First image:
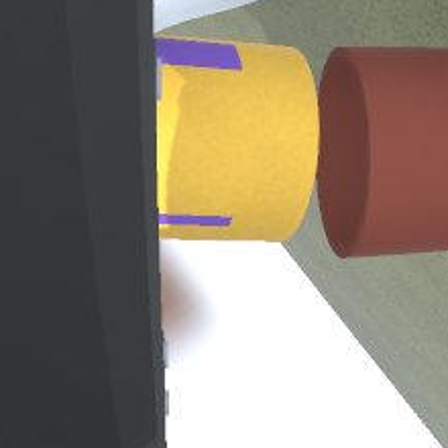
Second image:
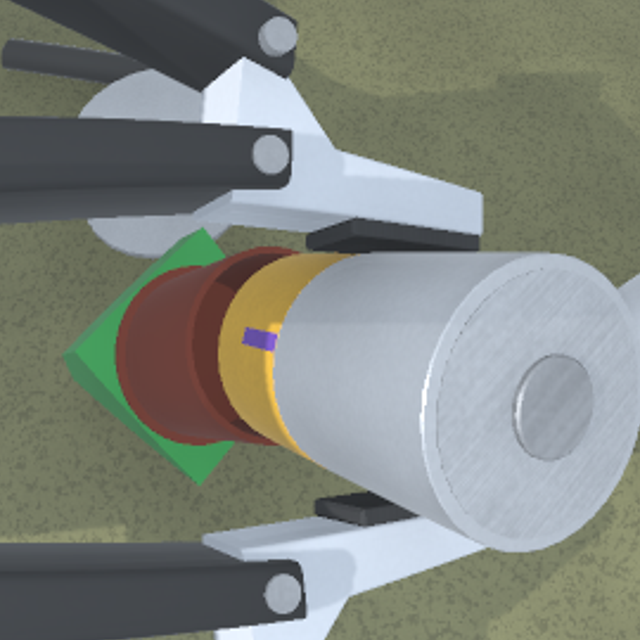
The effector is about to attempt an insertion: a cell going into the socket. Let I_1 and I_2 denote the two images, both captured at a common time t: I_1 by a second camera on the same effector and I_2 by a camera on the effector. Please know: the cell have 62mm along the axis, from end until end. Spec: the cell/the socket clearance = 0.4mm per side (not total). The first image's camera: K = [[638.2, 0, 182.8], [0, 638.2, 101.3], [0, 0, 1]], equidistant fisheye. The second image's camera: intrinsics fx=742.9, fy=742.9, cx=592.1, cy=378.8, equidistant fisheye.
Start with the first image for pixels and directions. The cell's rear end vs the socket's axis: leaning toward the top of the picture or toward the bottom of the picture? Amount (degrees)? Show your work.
Tip at [283, 144]
20 mm back along its center line: [167, 137]
If it were straight, that would be at [165, 146]
The difference has a component of 8.3 px toward the top of the picture
At about 6.06 px/mm, that's 8.3 / 6.06 = 1.4 mm
Its rear end leans asin(1.4 / 20) = 4° that way, so its tip points toward the bottom of the picture
Final answer: Up, 4 deg
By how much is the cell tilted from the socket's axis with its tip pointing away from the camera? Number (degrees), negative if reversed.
9
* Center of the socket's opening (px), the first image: [338, 152]
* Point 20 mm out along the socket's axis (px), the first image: [222, 154]
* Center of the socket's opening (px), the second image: [276, 345]
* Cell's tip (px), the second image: [306, 349]
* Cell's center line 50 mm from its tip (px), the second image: [486, 392]
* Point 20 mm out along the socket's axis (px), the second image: [333, 338]
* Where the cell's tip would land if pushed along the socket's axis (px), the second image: [281, 352]
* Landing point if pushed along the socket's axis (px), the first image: [338, 143]
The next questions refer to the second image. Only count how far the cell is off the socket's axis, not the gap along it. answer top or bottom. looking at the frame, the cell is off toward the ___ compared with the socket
bottom
